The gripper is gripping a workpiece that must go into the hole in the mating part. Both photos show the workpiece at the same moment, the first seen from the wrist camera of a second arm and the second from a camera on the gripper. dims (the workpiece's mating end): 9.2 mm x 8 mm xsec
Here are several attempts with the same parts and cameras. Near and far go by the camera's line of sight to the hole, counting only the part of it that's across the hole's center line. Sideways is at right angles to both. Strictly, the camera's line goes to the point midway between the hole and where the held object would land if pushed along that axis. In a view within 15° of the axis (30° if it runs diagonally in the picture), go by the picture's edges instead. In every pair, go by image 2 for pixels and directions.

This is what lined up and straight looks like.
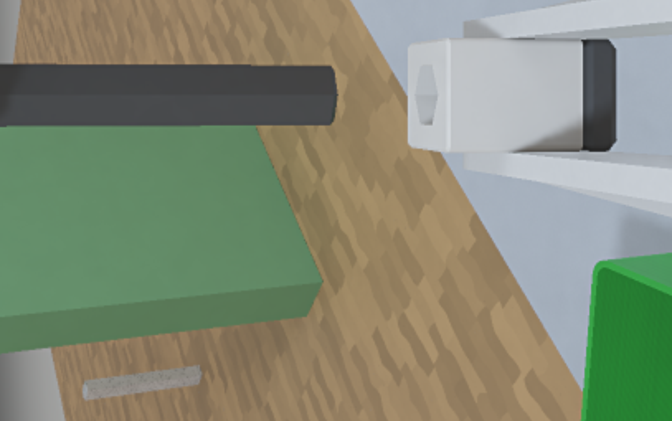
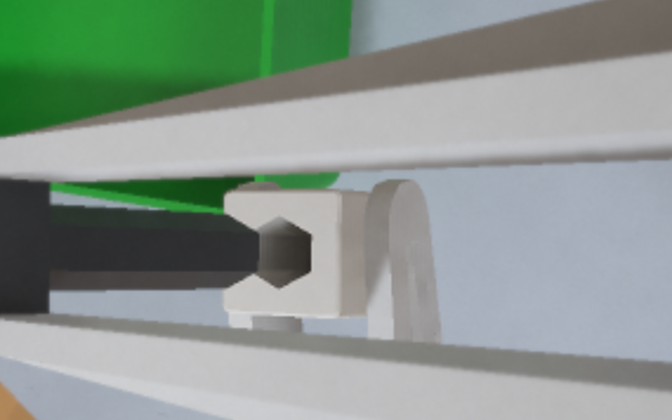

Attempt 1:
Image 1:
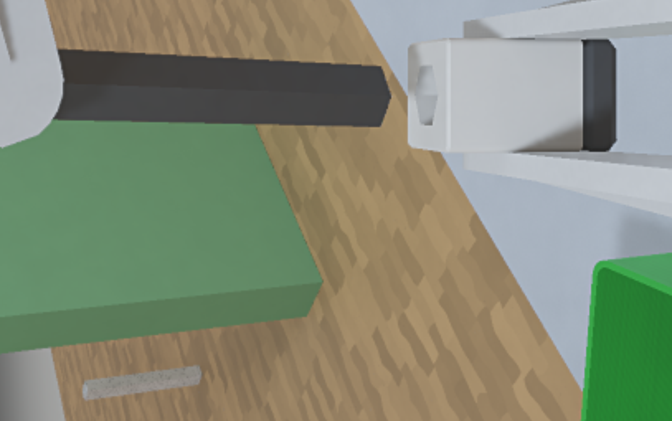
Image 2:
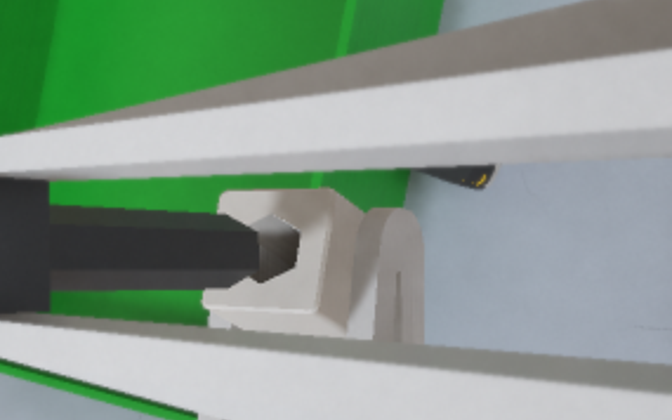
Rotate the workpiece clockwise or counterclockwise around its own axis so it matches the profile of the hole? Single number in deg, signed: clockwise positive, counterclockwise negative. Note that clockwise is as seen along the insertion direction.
1.7
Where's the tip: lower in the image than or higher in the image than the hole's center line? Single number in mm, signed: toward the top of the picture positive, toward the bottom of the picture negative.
-2.8
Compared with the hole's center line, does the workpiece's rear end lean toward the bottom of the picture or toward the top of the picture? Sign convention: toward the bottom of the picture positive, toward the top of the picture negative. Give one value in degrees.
14.1

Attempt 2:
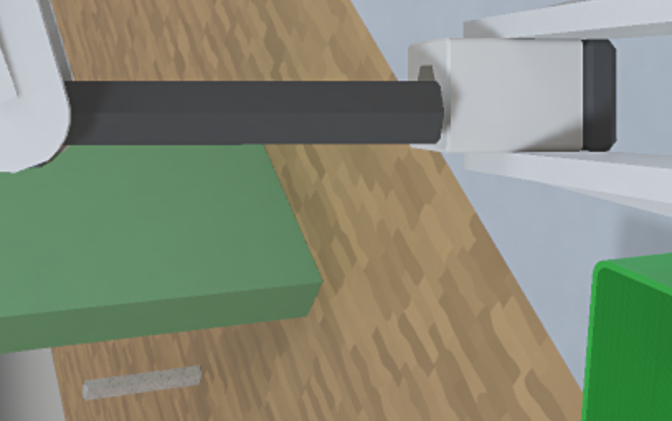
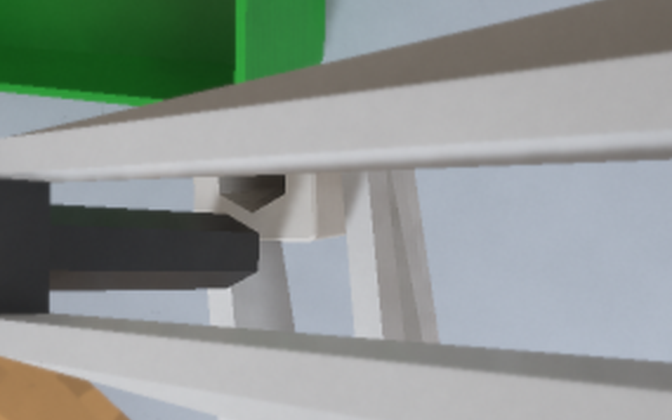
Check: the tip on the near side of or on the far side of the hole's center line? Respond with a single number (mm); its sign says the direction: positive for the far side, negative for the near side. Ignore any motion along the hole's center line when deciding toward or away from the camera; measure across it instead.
3.4
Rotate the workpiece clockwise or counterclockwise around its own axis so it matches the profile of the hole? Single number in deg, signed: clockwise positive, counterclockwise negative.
0.0
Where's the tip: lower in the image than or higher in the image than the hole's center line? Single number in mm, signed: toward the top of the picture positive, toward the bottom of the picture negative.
-8.9
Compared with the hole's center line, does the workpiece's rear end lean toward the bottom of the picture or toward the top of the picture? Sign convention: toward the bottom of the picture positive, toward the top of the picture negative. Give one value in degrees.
-5.2

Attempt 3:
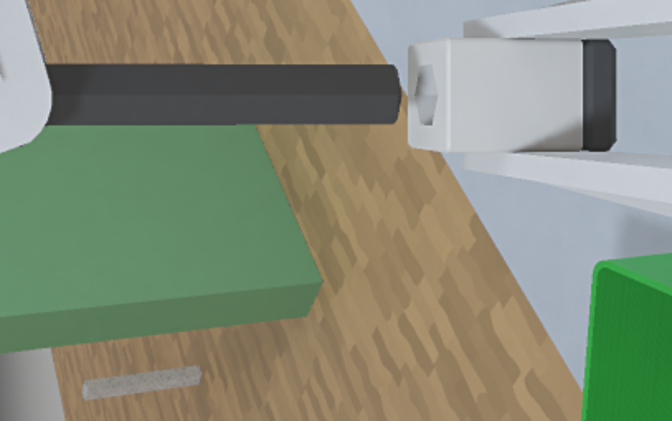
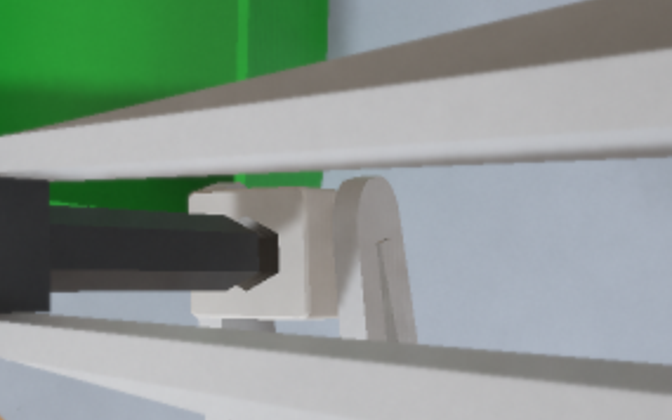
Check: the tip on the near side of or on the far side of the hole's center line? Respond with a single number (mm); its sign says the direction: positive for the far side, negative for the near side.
-0.1
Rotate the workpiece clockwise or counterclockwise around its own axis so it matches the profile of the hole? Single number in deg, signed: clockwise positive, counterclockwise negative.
0.0
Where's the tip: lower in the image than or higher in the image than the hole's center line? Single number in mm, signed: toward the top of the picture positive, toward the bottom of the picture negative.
0.0
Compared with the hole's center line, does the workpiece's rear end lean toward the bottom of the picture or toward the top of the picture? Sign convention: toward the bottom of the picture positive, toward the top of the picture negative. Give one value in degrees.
-0.2
